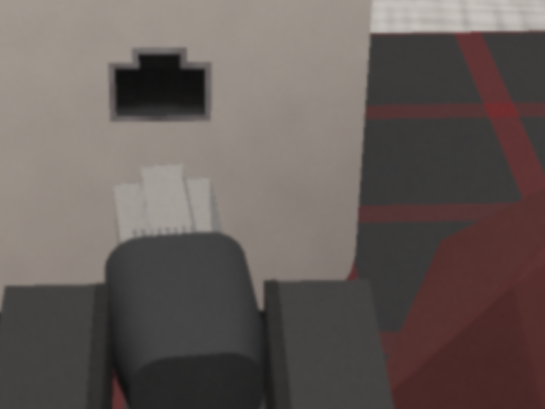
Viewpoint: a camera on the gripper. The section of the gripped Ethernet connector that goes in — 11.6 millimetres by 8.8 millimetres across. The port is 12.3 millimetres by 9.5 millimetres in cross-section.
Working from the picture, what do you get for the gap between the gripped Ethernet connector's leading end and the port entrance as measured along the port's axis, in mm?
31
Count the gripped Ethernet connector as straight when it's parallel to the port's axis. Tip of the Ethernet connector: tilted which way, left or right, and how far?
6° to the left
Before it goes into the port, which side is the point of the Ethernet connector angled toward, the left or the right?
It's angled toward the left.
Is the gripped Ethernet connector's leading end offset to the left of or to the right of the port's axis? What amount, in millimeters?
0 mm
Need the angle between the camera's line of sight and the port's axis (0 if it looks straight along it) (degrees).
27
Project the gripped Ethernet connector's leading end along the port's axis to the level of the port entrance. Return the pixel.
(162, 87)
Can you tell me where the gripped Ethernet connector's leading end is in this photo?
(162, 202)
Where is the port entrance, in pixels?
(160, 92)
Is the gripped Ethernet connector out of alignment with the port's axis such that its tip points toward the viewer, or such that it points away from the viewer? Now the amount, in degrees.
1° toward
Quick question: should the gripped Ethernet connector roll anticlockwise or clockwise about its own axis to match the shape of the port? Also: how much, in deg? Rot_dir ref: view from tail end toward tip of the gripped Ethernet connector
1° clockwise
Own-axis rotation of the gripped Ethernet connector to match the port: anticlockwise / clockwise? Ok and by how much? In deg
1° clockwise
